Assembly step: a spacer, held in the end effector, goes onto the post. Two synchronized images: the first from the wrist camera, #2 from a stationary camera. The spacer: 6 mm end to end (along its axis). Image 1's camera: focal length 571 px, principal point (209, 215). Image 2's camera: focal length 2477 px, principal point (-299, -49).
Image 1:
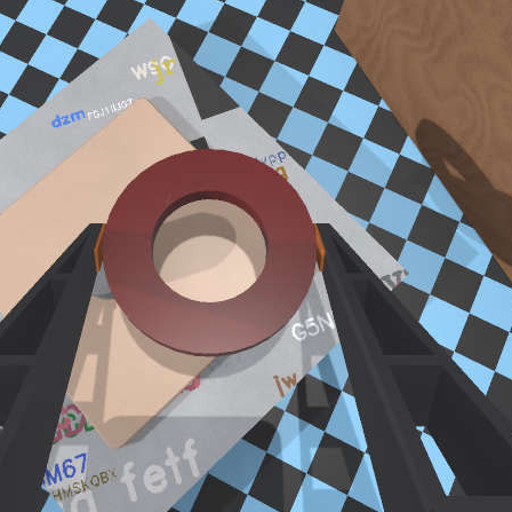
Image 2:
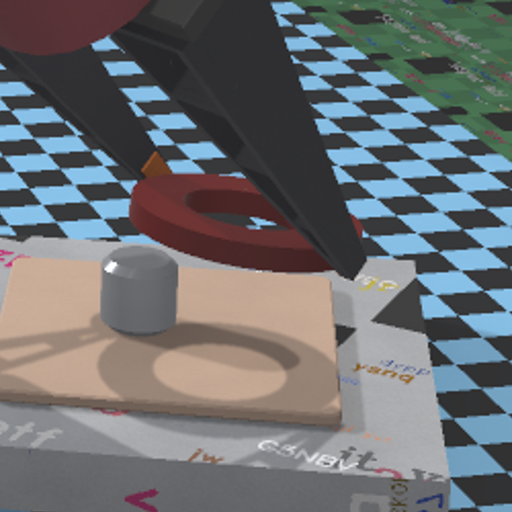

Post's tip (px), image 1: (97, 261)
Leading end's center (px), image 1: (209, 251)
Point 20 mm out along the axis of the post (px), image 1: (81, 249)
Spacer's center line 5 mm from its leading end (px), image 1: (209, 245)
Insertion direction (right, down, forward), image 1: [0.03, 0.24, 0.97]
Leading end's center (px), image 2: (242, 233)
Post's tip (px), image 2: (140, 257)
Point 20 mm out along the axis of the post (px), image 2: (142, 185)
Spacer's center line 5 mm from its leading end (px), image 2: (245, 214)
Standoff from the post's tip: 17.9 mm
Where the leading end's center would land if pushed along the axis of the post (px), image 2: (239, 300)
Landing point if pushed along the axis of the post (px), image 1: (211, 262)

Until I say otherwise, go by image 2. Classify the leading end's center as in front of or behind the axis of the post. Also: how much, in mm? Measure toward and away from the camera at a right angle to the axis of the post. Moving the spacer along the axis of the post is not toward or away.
23.8 mm in front

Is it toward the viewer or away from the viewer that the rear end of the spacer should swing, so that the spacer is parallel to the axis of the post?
Toward

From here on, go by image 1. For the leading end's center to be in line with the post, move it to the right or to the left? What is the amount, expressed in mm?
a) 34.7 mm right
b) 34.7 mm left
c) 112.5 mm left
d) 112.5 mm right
b
